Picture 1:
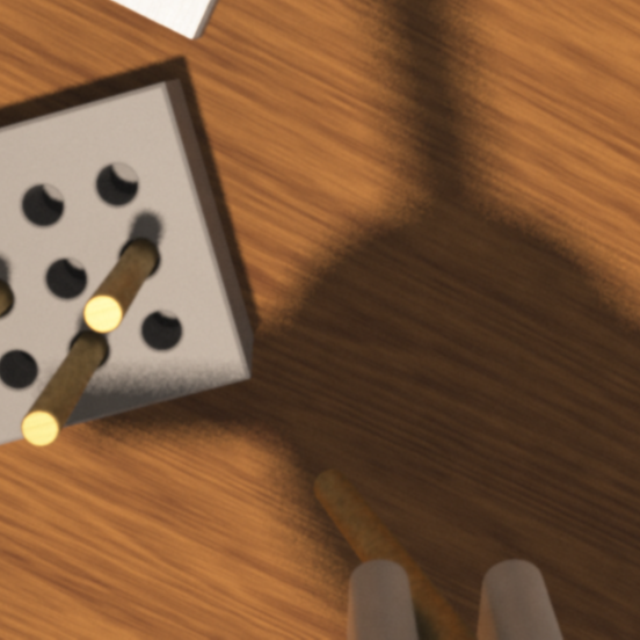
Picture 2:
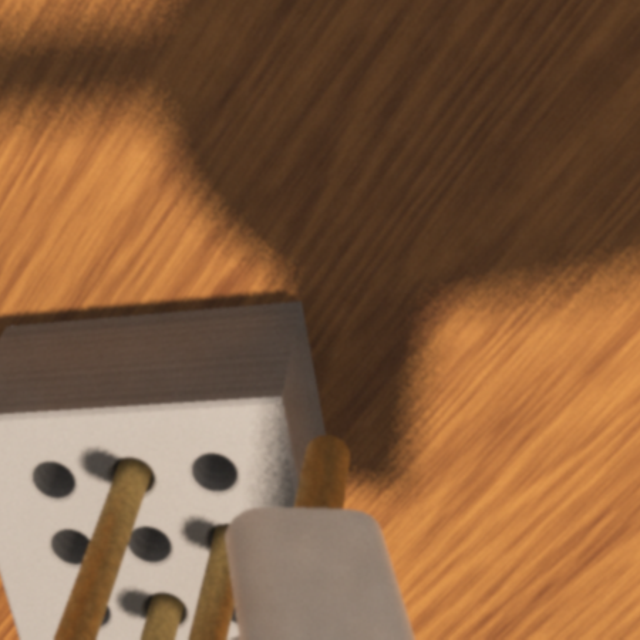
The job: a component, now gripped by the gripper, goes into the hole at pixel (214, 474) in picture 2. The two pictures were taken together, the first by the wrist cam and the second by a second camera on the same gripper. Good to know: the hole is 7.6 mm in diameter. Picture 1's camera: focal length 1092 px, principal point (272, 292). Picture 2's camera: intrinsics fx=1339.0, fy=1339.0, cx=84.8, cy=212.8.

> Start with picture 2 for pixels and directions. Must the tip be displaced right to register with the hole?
No

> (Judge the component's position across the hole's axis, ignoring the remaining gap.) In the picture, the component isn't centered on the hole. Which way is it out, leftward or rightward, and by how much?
Rightward, 15 mm

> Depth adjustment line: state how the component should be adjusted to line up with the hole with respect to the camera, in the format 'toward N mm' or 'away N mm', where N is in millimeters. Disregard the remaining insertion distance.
away 31 mm

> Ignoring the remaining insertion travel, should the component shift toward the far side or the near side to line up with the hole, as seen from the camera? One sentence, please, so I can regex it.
It should shift toward the far side.

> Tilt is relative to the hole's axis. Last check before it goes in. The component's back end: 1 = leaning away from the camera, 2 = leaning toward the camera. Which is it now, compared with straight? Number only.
2

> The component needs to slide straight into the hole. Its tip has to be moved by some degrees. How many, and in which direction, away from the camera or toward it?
13 degrees, toward the camera.

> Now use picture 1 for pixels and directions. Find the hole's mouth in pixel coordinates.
(161, 331)

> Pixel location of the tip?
(330, 485)

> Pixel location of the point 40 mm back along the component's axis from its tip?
(418, 602)

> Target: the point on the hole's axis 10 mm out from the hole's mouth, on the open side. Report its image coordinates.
(155, 345)

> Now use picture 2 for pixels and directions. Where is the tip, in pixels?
(327, 454)

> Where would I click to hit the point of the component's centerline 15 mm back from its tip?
(319, 501)

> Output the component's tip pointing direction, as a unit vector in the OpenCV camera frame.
[0.23, -0.20, 0.95]

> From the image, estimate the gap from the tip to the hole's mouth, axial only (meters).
0.032 m

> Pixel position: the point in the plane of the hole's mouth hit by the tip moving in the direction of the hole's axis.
(344, 334)

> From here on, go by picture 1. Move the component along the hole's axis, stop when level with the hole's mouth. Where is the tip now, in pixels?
(321, 421)
